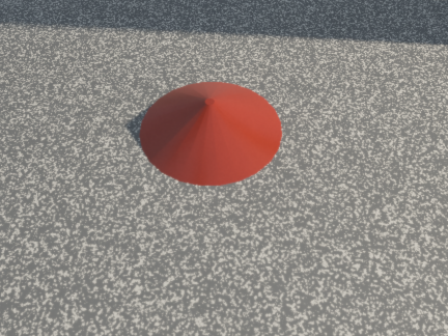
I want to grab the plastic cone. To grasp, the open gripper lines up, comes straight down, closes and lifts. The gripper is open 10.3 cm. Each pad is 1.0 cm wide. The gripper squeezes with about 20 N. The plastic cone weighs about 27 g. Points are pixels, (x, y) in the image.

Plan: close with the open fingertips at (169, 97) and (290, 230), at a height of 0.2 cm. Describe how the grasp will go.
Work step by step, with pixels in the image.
Way in: a finger hits the plastic cone at (175, 93).
Answer: A finger hits the plastic cone on the way in.
